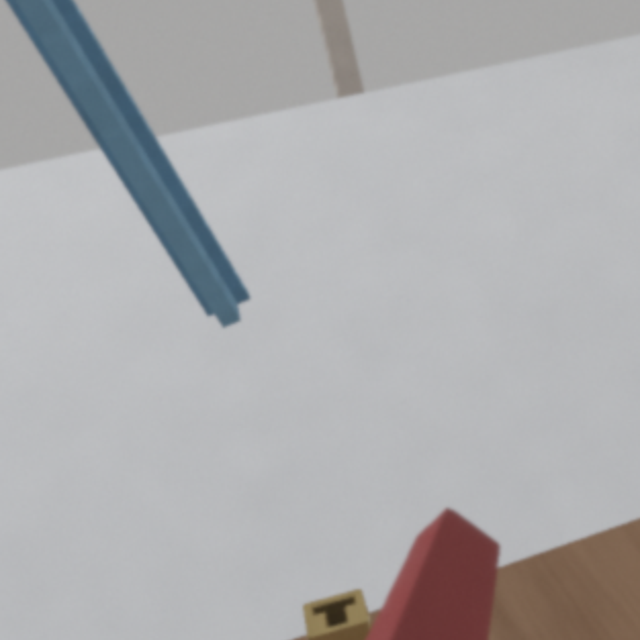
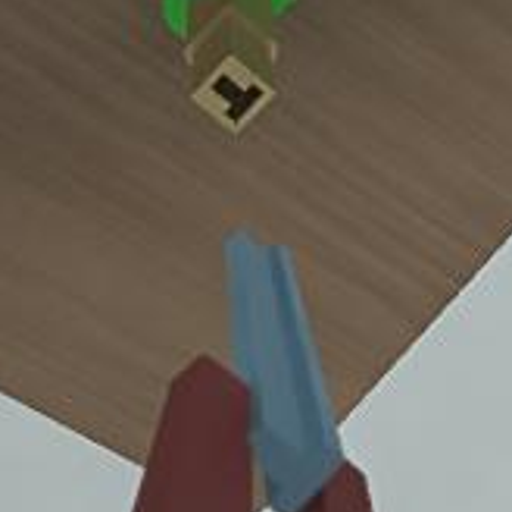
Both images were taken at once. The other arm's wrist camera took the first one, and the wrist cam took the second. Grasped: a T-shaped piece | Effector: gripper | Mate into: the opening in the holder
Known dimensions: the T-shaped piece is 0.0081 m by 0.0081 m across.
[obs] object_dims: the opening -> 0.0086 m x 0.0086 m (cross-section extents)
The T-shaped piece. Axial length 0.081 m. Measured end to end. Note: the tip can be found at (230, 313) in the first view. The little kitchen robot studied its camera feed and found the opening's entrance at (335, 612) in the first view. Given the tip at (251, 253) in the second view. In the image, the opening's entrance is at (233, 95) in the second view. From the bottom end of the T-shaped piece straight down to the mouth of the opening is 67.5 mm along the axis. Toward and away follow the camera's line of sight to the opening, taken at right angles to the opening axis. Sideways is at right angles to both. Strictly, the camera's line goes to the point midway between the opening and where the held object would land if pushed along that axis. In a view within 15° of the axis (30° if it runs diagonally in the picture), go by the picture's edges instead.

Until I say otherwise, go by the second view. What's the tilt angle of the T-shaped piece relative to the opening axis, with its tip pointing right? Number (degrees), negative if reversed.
-1

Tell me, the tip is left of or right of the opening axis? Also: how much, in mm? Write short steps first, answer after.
Tip at (251, 253), opening at (233, 95)
Gap along the axis ≈ 67.5 mm
Pushed straight in, it lands at (242, 92)
Its miss has a component of 9.8 px right
Scale that way ≈ 4.92 px/mm
Offset = 9.8 / 4.92 = 2.0 mm
Answer: right, 2.0 mm

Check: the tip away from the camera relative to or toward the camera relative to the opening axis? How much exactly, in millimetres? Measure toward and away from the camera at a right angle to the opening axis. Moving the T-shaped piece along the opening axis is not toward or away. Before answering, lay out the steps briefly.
The second view: tip at (251, 253), opening at (233, 95)
The first view: tip at (230, 313), opening at (335, 612)
Let g be the gap along the axis, d the offset away from the second view's camera, and s the offset to the right in the second view
s ≈ 2.0 mm
In the second view it looks 24.3 mm out along the axis: 0.37 g + 0.93 d - 0.01 s = 24.3
In the first view it looks 56.4 mm out along the axis: 0.83 g + 0.37 d + 0.43 s = 56.4
Solving: g = 67.2 mm, d = -0.6 mm
Answer: toward, 0.6 mm

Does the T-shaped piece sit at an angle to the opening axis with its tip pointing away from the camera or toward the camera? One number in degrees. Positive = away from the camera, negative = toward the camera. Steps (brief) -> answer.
If it were straight, the T-shaped piece would be seen about 29° from end-on
It's seen about 14° from end-on
Its back end leans 29 - 14 = 15° toward the camera, so its tip points away from the camera
Answer: 15
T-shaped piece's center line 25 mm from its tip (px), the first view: (156, 193)
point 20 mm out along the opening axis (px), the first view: (310, 532)
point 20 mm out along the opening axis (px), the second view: (234, 134)
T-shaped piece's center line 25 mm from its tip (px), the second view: (258, 297)
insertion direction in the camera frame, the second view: [-0.07, -0.48, 0.88]
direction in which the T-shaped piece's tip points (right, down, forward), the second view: [-0.08, -0.23, 0.97]
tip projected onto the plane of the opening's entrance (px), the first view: (326, 612)

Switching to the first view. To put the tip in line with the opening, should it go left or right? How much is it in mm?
right, 1.7 mm

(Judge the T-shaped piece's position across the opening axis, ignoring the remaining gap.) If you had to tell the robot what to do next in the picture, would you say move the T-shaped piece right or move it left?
I'd say move it right.
